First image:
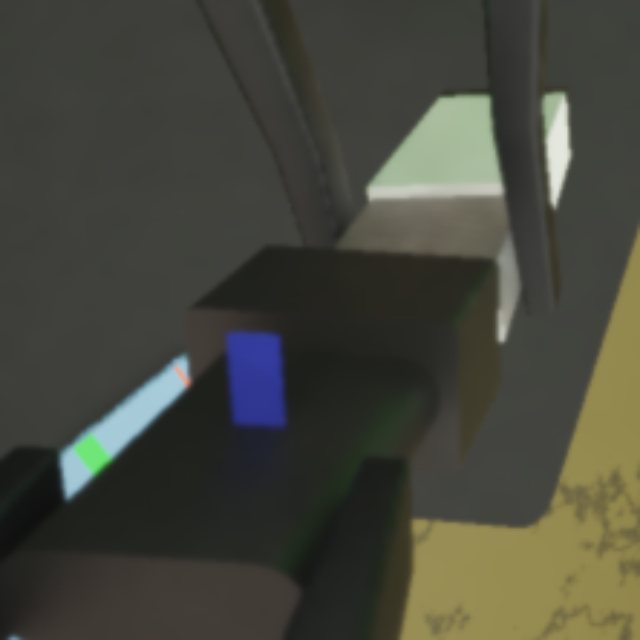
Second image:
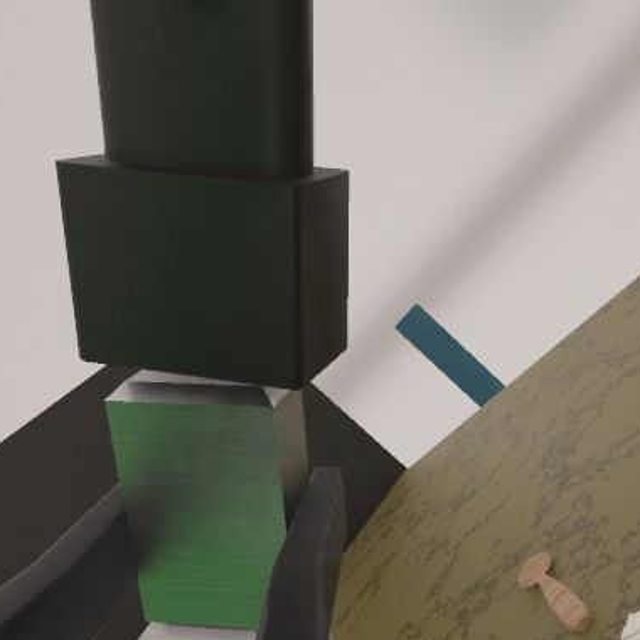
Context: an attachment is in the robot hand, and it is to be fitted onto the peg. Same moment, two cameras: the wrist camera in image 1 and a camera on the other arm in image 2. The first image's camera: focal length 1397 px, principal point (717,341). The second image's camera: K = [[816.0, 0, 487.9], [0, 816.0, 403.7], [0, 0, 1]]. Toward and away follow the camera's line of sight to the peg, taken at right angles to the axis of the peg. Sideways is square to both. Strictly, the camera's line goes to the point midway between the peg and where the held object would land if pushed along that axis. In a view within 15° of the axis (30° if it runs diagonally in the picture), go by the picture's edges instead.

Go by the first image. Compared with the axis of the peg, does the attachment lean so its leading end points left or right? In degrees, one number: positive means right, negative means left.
4

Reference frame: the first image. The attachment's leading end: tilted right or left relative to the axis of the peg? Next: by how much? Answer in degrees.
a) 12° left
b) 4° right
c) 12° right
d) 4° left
b

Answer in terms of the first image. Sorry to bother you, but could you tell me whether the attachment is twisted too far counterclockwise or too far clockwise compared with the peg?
Clockwise

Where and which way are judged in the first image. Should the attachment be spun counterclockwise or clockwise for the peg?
Counterclockwise

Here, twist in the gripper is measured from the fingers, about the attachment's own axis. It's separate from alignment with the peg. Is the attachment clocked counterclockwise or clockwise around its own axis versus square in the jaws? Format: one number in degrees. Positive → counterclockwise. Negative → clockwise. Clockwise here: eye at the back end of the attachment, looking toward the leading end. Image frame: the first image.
0

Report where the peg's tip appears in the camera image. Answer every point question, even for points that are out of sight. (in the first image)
(409,310)

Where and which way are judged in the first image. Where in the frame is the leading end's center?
(382,318)

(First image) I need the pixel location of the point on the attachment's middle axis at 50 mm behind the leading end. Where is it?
(232,505)

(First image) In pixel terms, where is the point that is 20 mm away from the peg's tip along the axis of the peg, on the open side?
(377,370)

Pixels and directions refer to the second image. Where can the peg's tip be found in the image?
(204,374)

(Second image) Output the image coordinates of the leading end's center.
(220,354)

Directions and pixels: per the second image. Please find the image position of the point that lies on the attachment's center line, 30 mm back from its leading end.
(207,108)

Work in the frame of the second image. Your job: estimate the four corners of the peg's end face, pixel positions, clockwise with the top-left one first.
(125,380), (150,364), (280,369), (262,386)

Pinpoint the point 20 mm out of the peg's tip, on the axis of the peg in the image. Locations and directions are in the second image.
(183,220)

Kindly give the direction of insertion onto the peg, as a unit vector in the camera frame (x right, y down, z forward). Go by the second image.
[0.00, 0.93, 0.37]

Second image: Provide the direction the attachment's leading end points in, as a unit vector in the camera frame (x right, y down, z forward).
[-0.07, 0.92, 0.38]

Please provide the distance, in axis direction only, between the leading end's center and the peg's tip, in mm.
3.0 mm

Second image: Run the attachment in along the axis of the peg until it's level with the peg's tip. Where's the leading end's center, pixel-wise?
(223,375)

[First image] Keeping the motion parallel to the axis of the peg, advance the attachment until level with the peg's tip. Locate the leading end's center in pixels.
(387,310)
